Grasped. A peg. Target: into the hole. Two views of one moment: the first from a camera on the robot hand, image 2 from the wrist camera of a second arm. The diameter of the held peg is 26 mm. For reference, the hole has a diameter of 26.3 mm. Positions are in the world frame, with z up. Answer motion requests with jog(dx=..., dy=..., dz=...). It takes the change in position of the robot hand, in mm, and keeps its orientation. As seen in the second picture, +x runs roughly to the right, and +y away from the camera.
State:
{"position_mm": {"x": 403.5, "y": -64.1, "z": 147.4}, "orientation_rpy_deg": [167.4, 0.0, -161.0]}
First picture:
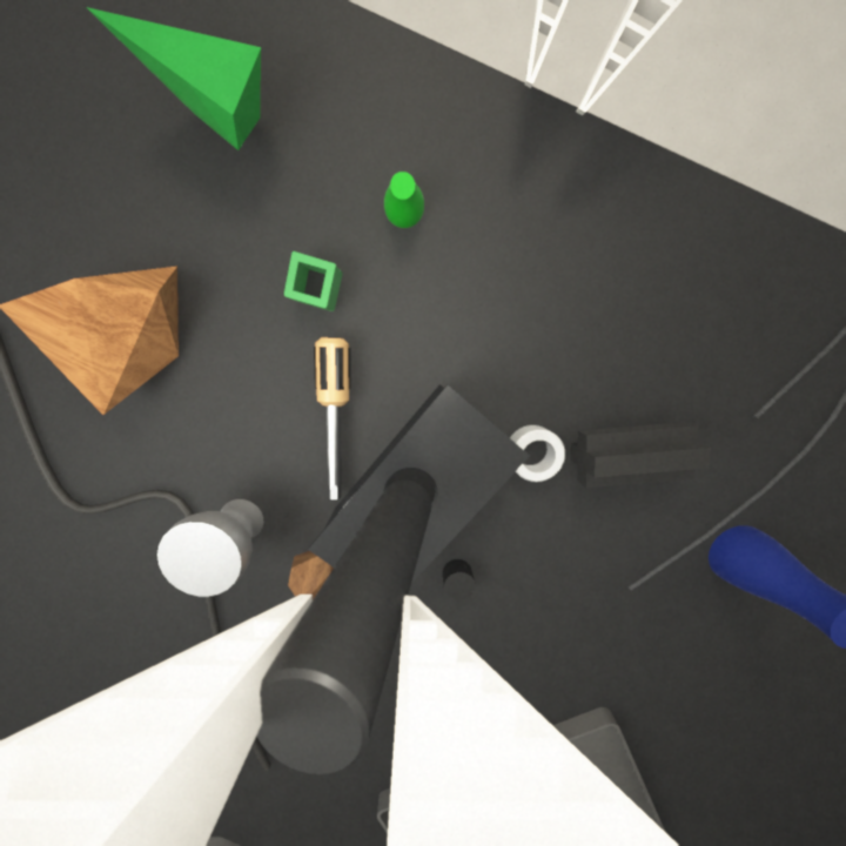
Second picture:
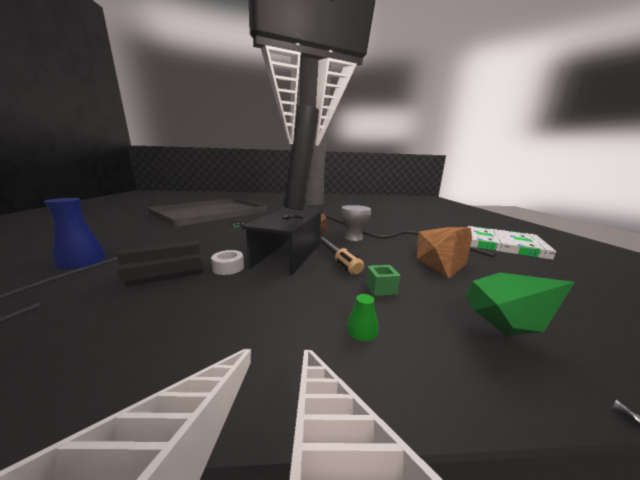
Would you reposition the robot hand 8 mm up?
jog(dx=0.0, dy=0.0, dz=8.0)
